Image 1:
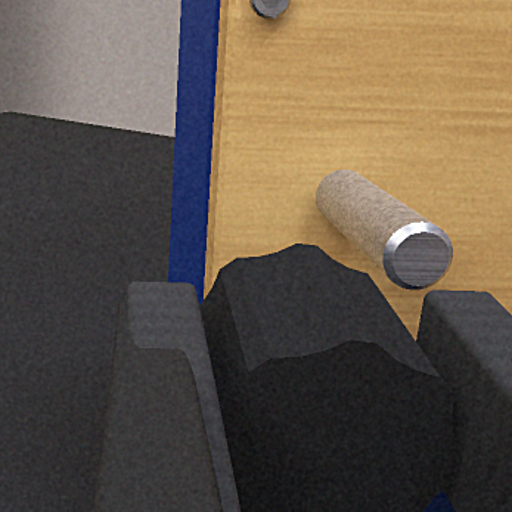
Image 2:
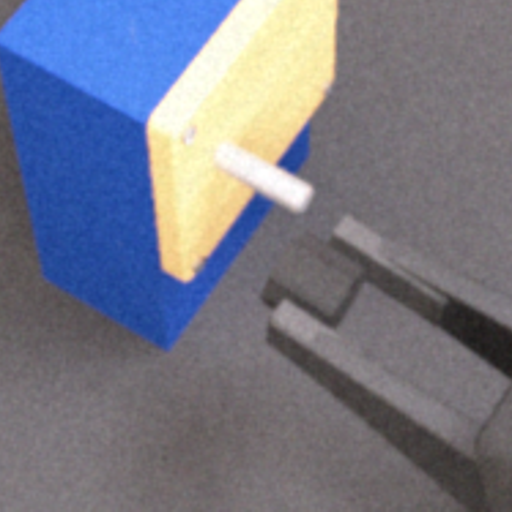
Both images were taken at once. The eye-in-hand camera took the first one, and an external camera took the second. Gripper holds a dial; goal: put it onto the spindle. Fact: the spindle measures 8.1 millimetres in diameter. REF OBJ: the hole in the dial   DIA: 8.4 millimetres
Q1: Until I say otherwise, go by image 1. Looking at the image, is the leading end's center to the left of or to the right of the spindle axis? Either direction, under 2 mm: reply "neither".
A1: left

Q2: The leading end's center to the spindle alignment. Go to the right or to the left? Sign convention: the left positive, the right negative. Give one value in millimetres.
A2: -15.6

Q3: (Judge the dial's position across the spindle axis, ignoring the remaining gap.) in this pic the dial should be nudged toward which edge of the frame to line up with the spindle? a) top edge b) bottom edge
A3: a

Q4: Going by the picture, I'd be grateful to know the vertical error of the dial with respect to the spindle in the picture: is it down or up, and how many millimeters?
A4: Down, 7.7 mm

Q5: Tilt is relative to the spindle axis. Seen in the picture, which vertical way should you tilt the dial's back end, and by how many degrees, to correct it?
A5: Up, 6°

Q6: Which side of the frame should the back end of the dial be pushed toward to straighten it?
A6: Right

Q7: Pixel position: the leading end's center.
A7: [285, 335]

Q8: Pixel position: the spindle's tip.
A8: [421, 259]

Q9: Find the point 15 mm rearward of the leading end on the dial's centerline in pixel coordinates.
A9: [320, 423]

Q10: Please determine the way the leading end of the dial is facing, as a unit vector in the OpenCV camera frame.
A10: [0.00, -0.31, 0.95]

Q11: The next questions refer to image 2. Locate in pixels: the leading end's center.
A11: [283, 265]

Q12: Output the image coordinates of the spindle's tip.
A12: [306, 201]

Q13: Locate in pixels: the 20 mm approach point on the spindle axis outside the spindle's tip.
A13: [372, 237]

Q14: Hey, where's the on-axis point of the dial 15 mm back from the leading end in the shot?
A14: [331, 297]

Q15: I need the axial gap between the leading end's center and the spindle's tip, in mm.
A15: 2.6 mm

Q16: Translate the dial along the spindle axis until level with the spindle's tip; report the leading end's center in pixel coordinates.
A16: [275, 260]

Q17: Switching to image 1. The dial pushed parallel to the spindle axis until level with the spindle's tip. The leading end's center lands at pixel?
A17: [279, 324]

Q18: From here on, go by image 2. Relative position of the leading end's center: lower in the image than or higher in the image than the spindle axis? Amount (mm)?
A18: lower, 17.4 mm

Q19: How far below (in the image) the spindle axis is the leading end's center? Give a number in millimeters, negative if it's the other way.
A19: +17.4
